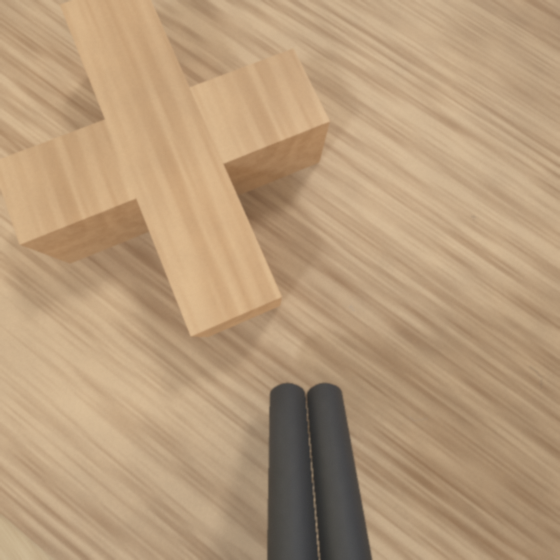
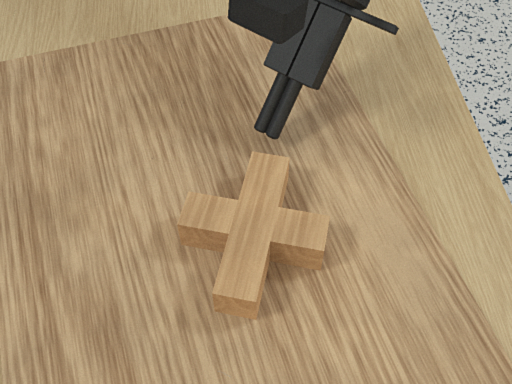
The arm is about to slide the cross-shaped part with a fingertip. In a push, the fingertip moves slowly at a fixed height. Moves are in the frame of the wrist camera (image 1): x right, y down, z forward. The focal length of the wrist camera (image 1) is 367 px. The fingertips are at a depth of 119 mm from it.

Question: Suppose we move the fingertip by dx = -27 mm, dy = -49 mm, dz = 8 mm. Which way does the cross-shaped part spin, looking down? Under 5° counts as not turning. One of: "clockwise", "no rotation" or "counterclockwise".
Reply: no rotation
